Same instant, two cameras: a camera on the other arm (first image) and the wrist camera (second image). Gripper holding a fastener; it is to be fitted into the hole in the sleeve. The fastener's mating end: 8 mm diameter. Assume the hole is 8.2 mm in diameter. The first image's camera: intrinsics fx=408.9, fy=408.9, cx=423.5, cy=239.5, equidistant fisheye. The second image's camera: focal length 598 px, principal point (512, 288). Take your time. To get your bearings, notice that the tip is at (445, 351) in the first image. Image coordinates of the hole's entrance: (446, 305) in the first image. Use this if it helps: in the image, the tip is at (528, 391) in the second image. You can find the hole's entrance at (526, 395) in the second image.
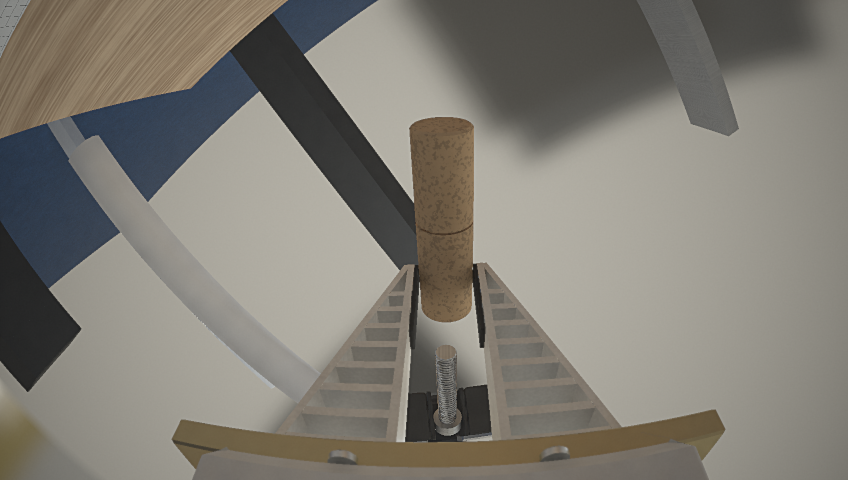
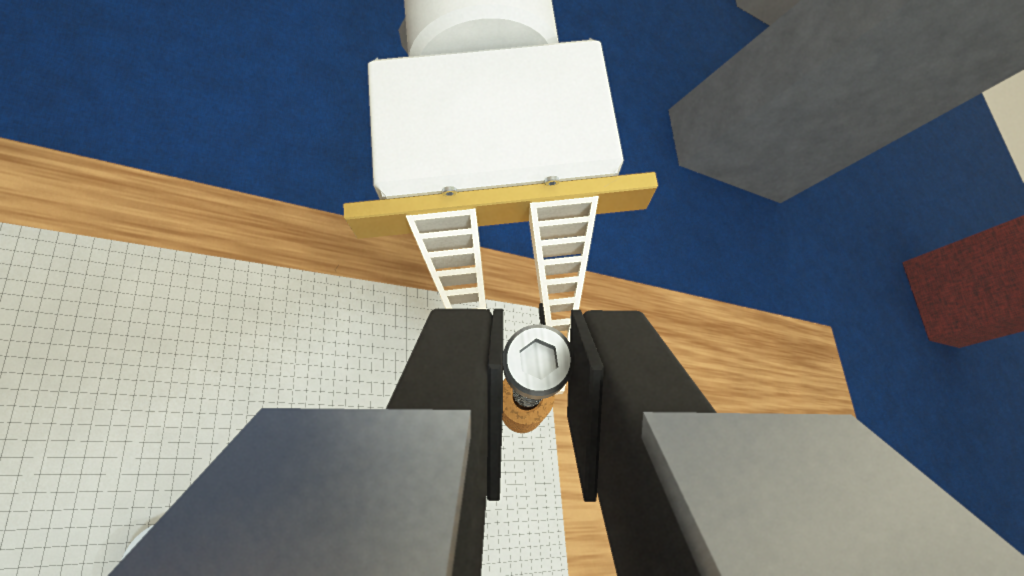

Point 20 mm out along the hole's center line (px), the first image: (447, 347)
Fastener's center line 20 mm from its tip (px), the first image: (446, 385)
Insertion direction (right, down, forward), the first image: [-0.05, -0.85, -0.53]
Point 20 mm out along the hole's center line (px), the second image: (529, 387)
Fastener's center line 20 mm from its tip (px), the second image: (531, 381)
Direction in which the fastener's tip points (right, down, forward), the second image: [-0.01, 0.28, 0.96]
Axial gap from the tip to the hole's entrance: 23.5 mm
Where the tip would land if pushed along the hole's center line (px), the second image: (525, 400)
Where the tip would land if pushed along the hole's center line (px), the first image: (444, 302)
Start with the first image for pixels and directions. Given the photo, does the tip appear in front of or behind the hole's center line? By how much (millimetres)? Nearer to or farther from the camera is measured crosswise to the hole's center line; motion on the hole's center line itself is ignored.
1.3 mm behind
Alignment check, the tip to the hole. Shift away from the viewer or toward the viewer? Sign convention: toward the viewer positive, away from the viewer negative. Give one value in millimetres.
1.3
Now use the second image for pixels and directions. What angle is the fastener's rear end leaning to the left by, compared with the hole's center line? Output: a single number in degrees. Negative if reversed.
0
